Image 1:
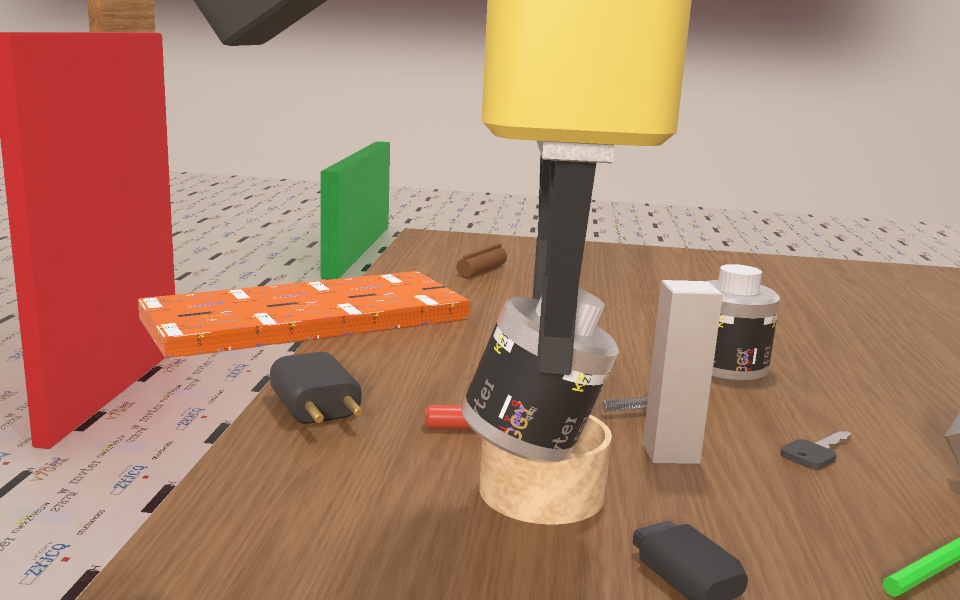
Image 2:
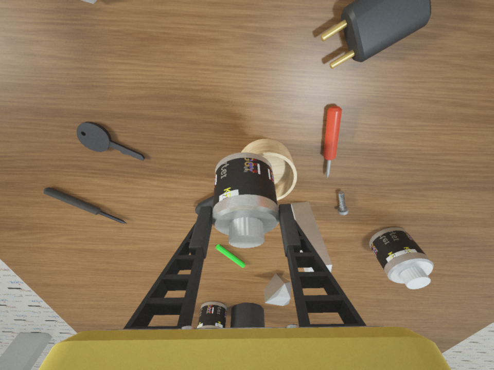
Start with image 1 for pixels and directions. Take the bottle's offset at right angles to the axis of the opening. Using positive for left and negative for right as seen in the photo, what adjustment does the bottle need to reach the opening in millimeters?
-13 mm
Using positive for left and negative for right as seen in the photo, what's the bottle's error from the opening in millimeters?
+13 mm
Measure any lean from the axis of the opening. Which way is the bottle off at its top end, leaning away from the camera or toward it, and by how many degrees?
Away from the camera, 3°
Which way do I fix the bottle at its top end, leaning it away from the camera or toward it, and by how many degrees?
Toward the camera, 3°
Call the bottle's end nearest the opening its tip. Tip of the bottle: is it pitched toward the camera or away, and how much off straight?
Toward, 3°
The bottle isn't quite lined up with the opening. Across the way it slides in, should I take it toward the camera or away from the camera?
away
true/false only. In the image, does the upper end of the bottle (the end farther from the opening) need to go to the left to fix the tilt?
true
